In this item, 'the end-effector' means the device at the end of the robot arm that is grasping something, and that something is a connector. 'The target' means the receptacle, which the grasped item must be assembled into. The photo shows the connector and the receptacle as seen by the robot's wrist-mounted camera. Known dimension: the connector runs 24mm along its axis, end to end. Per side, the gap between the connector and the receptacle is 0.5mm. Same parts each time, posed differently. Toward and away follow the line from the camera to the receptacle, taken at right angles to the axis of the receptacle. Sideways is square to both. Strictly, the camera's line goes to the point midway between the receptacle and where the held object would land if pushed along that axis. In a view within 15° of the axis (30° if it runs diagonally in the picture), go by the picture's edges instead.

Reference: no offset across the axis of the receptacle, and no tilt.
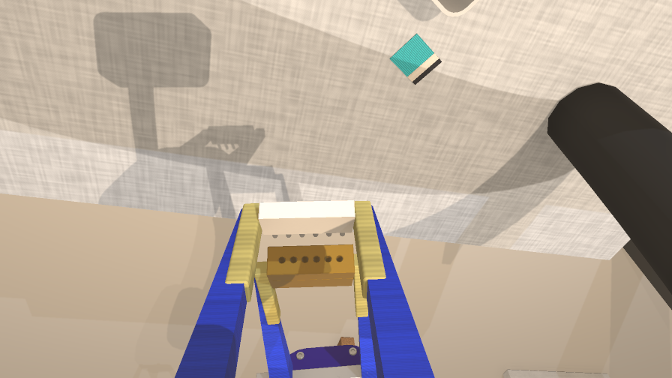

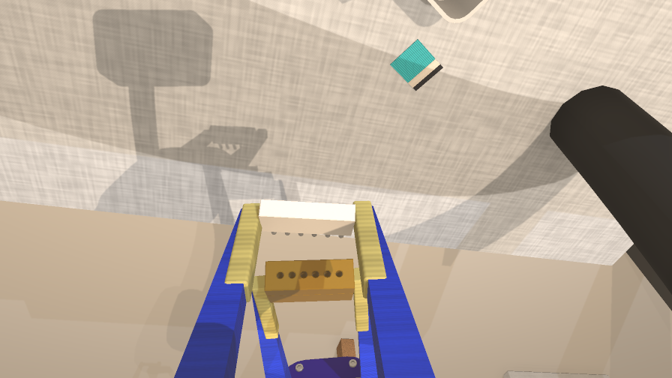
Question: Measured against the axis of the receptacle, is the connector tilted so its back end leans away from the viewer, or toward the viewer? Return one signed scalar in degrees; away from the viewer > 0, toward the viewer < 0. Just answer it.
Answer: -2

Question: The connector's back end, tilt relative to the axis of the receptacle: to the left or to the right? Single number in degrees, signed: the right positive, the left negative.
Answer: 2

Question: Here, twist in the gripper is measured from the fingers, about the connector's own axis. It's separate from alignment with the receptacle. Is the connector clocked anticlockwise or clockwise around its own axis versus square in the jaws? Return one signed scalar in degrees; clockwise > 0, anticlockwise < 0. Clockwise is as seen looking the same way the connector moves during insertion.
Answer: 4

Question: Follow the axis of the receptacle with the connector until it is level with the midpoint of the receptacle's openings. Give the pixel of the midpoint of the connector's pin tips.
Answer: [309, 257]

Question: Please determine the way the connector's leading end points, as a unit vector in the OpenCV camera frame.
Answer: [-0.06, 0.42, 0.90]

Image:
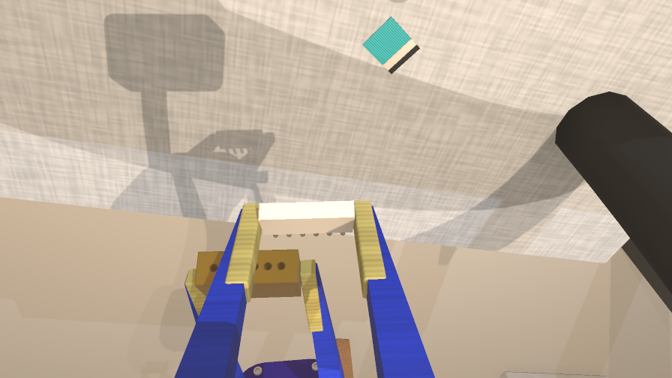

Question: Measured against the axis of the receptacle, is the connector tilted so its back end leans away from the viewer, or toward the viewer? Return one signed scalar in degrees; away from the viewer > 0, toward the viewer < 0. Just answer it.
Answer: -1

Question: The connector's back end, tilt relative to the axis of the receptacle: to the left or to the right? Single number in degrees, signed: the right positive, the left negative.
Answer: -1

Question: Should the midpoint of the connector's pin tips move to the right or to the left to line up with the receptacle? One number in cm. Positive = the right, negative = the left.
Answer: -2.56

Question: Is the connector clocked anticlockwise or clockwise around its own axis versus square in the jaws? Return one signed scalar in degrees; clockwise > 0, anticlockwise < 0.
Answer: 0

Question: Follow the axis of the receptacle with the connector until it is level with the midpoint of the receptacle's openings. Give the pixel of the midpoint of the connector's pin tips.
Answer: [309, 239]

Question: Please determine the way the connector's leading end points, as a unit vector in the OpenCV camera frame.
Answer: [-0.02, 0.43, 0.90]

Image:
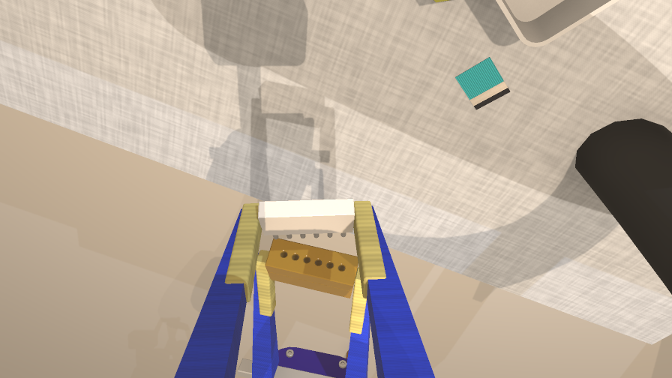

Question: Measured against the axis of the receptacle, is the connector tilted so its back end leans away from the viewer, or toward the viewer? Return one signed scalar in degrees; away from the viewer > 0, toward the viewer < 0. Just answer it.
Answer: 2

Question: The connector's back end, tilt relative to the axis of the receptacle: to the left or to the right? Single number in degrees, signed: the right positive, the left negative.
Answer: -1

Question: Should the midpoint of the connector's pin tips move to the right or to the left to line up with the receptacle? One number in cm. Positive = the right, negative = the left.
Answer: 0.04

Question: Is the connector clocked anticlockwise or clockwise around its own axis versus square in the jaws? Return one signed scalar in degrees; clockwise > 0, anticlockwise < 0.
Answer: 0

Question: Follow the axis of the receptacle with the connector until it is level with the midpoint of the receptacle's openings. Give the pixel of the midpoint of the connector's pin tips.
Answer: [311, 255]

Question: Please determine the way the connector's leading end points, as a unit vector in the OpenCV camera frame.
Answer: [-0.01, 0.48, 0.88]

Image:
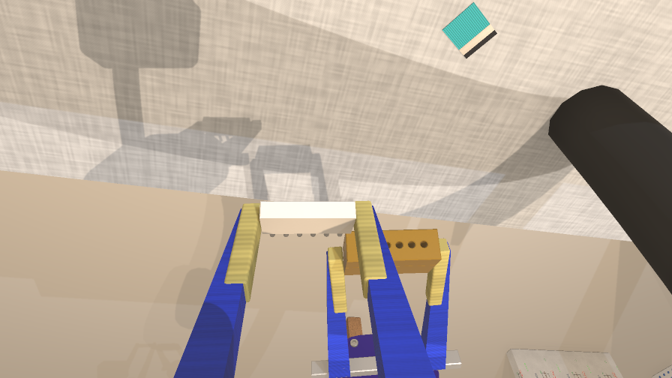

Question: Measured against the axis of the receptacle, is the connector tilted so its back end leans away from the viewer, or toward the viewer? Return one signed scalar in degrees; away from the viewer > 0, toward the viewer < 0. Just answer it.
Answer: 3

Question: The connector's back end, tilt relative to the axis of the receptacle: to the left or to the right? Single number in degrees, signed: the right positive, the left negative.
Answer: 3

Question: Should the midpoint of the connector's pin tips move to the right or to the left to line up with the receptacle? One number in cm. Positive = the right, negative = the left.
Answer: 3.41

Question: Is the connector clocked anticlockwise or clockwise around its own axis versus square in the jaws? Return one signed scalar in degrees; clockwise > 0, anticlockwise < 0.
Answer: 0

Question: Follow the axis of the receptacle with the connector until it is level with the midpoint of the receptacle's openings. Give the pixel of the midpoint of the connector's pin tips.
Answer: [307, 244]

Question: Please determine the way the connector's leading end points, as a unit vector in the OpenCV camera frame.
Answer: [-0.09, 0.44, 0.90]

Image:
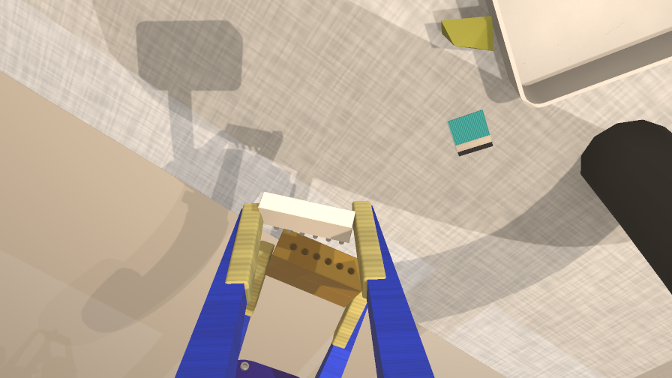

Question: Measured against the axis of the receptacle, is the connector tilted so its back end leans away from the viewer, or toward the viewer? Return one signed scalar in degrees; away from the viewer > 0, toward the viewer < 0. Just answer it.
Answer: -11

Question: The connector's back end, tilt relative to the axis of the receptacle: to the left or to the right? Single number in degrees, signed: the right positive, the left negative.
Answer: -10

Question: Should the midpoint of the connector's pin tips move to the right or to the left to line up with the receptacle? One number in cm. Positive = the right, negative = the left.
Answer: 0.93

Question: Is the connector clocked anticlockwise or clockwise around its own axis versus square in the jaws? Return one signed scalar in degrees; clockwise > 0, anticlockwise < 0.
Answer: 15

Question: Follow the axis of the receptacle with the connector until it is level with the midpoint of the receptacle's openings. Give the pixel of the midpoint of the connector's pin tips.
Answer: [301, 248]

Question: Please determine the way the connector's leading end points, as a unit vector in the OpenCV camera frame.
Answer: [-0.03, 0.45, 0.89]

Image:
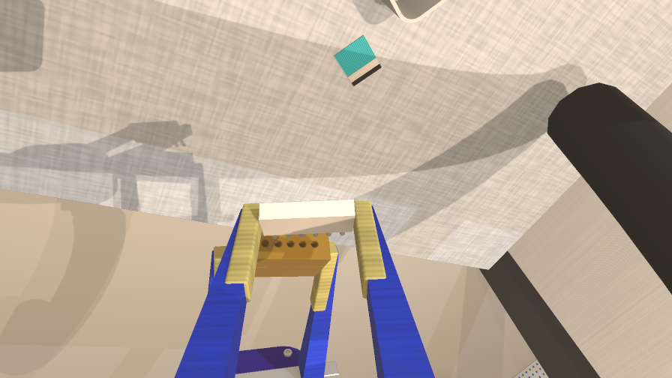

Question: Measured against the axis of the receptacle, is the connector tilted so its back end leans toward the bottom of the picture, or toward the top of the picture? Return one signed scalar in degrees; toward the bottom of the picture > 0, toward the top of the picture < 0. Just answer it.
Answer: 3

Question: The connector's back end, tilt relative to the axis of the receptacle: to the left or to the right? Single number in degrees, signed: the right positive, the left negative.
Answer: -17

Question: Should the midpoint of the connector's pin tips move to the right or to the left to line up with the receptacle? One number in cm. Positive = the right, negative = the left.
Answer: -0.64

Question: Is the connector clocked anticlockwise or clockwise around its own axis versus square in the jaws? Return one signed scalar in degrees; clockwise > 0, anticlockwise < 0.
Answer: -1

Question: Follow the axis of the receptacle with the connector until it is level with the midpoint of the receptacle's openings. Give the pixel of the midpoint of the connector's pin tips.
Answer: [299, 247]

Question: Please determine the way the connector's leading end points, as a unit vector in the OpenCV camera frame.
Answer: [-0.03, 0.45, 0.89]

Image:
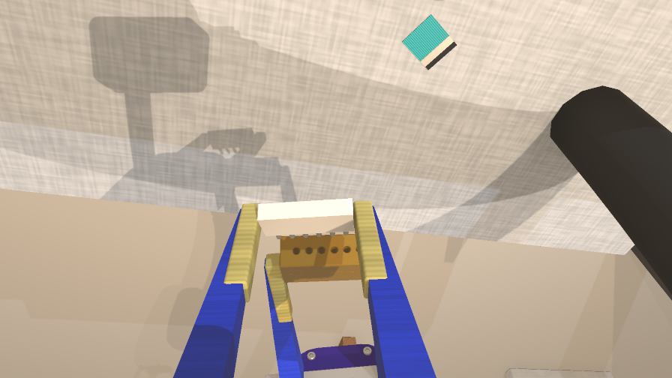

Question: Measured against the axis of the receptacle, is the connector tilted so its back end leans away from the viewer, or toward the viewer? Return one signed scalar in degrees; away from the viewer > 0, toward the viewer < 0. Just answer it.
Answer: 0

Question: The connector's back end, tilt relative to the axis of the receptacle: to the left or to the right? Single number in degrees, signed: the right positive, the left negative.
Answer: -5

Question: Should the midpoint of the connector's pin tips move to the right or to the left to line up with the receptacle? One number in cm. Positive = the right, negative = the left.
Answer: 0.60

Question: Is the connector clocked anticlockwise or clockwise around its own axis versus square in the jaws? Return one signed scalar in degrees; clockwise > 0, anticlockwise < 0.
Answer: 0

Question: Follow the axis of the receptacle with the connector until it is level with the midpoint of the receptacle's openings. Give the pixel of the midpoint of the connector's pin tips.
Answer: [313, 245]

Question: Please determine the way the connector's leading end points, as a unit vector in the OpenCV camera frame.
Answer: [0.06, 0.45, 0.89]
